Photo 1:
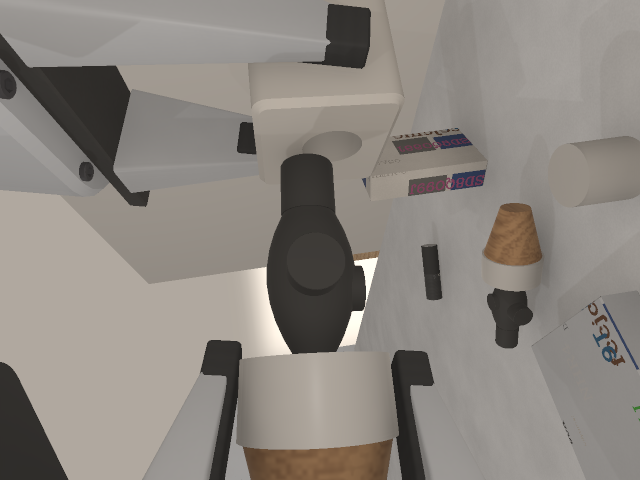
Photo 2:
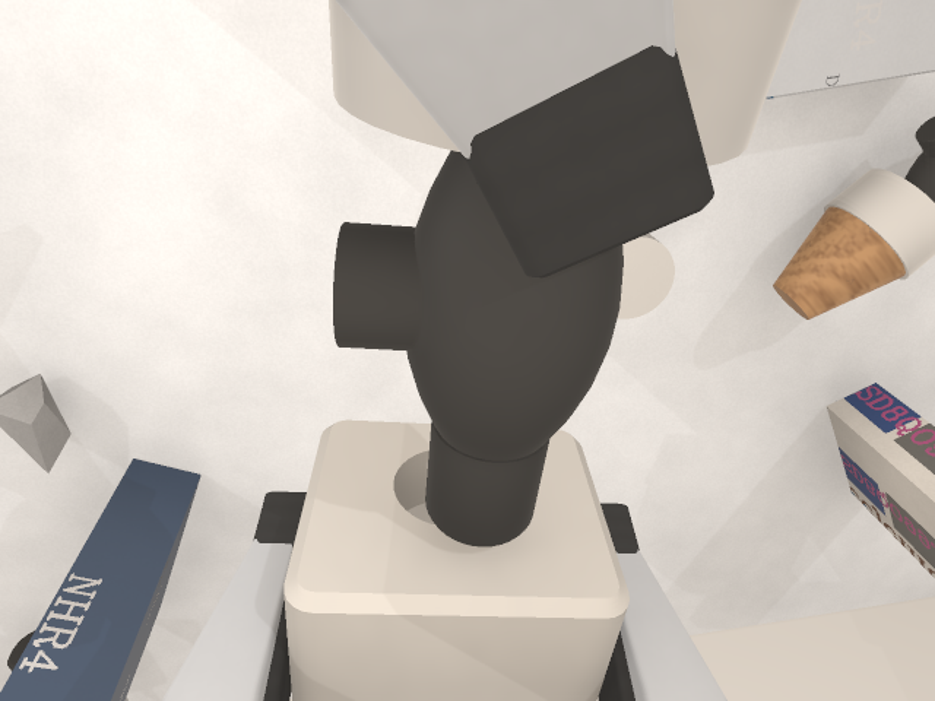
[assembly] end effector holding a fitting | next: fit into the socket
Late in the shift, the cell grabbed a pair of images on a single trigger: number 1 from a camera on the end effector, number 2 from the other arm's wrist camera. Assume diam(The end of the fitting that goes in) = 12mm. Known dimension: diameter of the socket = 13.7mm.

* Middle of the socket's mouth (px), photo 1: (332, 147)
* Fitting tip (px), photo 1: (306, 165)
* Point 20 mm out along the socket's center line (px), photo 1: (343, 230)
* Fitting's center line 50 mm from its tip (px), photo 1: (316, 398)
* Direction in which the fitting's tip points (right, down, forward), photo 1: [-0.05, -0.95, 0.31]
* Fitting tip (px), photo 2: (479, 504)
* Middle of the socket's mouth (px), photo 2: (450, 484)
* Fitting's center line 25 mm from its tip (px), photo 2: (508, 309)
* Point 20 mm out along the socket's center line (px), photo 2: (465, 340)
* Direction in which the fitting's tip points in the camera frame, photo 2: [-0.09, 0.83, 0.55]
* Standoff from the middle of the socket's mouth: 2.7 mm
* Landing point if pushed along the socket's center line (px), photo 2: (476, 522)
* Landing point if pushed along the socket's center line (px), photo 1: (305, 155)
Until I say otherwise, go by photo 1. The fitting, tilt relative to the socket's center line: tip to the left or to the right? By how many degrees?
Right, 3.7°
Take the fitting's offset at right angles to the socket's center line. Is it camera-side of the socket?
No.
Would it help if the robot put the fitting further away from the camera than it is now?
No
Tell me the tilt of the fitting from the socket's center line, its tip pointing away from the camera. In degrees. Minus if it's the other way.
0.7
